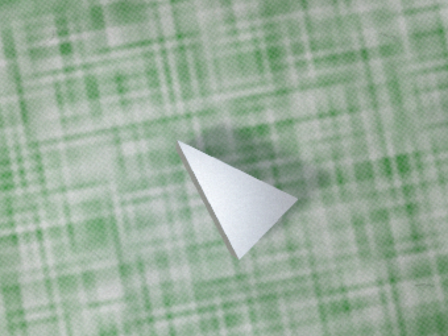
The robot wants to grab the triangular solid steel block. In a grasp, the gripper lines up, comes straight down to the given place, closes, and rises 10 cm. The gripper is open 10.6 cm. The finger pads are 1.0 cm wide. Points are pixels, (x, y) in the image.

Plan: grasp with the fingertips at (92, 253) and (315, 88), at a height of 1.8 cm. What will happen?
It's held firmly, and lifts cleanly.
